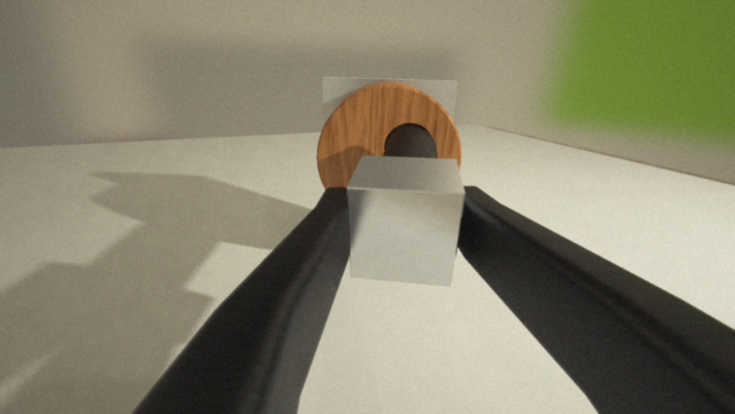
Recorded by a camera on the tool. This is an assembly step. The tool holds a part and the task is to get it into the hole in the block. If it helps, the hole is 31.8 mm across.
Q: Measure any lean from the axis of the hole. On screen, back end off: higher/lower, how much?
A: Lower, 5°
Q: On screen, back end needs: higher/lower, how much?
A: Higher, 5°
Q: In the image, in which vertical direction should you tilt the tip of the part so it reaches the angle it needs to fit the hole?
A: Down
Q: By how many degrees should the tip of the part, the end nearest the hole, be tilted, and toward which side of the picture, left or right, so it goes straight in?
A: 7° to the left
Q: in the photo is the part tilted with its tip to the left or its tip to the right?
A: right
